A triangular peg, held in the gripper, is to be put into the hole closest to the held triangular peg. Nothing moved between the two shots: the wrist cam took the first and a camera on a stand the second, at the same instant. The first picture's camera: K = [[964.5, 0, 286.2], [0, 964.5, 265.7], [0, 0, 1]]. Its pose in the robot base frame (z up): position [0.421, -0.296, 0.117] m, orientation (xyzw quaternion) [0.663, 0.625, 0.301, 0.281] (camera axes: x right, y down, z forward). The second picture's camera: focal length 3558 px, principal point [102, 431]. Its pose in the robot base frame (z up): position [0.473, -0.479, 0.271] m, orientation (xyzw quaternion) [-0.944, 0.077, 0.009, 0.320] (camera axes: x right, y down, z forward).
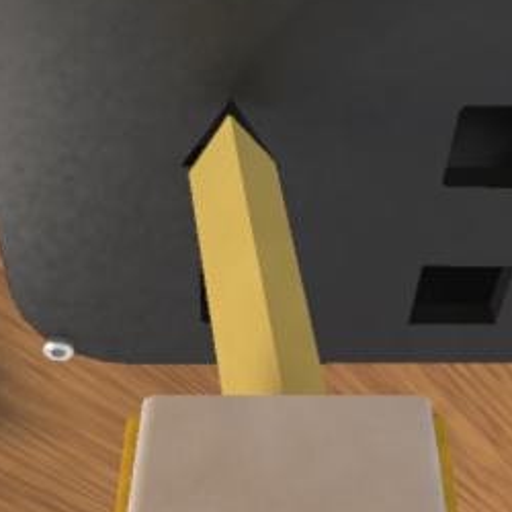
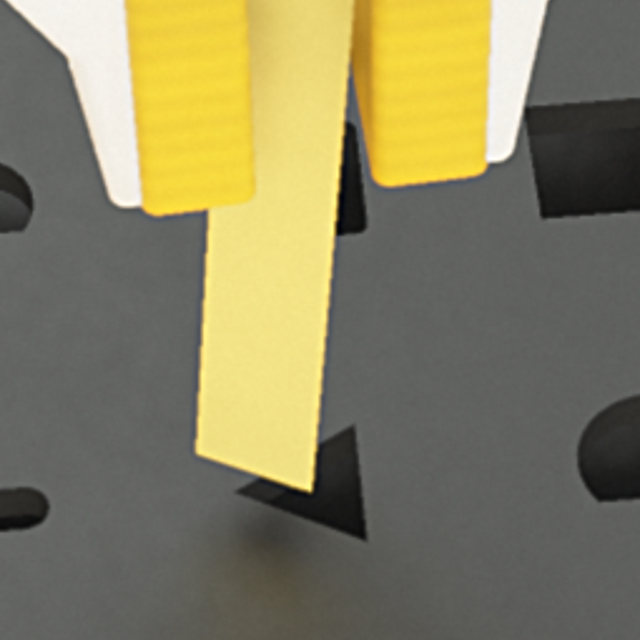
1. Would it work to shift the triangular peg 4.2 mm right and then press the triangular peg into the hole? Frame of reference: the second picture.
No. Swing the triangular peg's rear end 5° left and 8° closer to the camera, pivoting on its tip. Twist it 3° clockwise, as seen from its rear end. Then make that move, and push it straight in.

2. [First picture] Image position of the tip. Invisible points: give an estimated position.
[231, 150]

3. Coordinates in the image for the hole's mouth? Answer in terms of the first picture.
[230, 145]

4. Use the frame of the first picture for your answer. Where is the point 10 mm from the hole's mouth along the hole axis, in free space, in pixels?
[231, 202]

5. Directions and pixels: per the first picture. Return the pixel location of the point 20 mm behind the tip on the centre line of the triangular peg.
[257, 291]

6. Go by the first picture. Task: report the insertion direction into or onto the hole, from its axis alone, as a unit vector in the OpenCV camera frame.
[-0.05, -0.75, 0.66]

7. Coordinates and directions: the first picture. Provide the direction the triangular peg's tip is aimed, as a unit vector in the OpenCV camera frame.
[-0.17, -0.80, 0.57]

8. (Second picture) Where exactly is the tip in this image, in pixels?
[267, 449]

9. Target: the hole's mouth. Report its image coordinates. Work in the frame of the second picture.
[318, 485]

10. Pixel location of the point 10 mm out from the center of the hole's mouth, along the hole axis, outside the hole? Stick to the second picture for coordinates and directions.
[316, 414]

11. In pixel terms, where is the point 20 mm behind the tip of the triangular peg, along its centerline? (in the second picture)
[280, 272]

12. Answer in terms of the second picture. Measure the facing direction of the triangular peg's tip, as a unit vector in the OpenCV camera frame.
[-0.02, 0.71, 0.71]

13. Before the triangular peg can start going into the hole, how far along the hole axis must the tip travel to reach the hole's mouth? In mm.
5.7 mm

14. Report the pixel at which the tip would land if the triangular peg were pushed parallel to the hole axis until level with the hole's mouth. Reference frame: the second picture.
[269, 489]

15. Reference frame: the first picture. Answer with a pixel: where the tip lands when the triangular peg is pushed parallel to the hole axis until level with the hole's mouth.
[230, 118]

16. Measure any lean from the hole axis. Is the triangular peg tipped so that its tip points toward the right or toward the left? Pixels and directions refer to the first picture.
Its tip points toward the left.

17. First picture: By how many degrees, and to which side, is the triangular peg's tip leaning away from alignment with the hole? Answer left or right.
7 degrees, left
